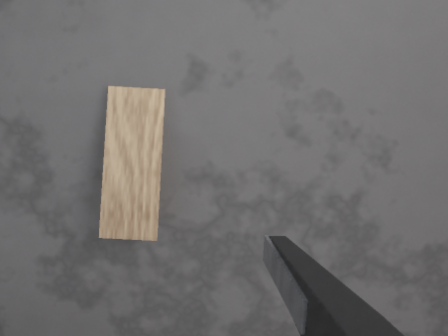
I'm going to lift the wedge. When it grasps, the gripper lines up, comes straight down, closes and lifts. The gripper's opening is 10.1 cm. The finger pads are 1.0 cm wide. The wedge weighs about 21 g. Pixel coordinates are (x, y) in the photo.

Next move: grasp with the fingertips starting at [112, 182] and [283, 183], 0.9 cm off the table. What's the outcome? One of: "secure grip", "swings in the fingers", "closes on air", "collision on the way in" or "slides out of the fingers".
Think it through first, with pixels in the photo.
Way in: a finger hits the wedge at [109, 194].
Answer: collision on the way in
